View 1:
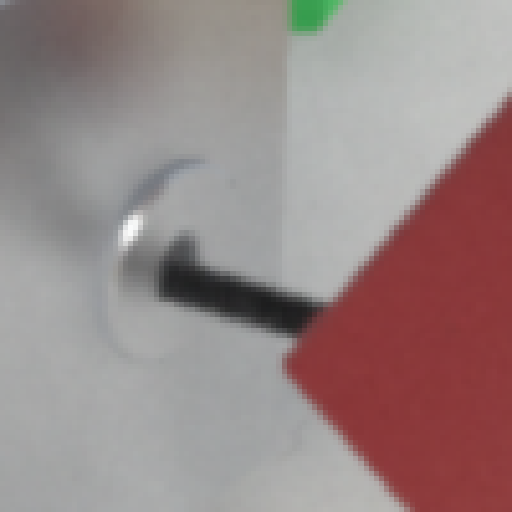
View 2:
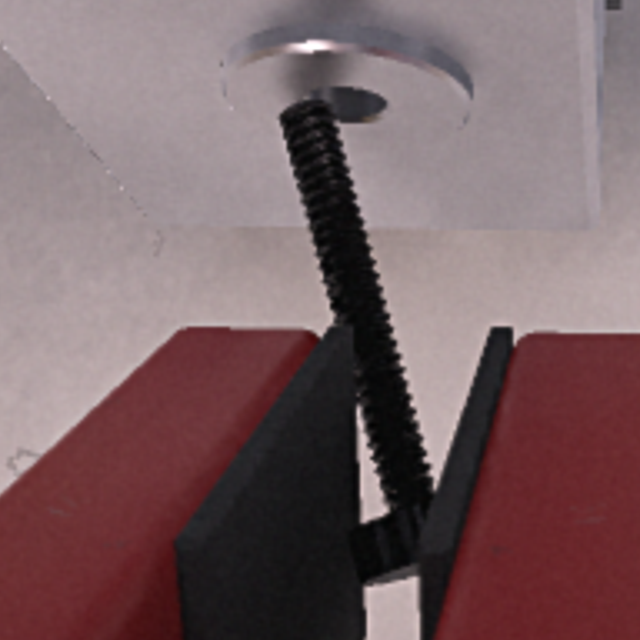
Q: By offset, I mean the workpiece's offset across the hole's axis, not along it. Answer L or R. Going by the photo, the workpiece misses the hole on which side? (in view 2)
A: L
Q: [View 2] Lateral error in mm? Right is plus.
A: -2.9 mm
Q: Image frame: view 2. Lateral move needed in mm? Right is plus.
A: 2.9 mm
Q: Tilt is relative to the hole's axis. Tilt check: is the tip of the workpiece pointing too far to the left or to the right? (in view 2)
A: left
